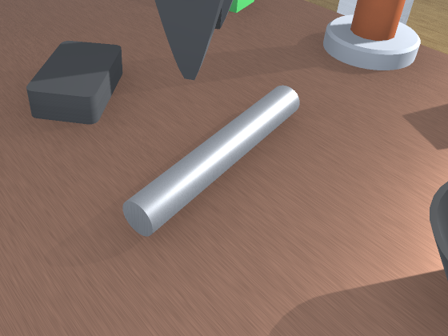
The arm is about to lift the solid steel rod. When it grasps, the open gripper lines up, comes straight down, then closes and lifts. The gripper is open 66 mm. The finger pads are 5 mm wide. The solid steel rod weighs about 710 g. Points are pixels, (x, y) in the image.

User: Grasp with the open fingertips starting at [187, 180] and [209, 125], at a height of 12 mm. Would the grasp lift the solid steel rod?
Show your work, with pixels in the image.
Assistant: Way in: a finger hits the solid steel rod at [186, 165].
Answer: No.
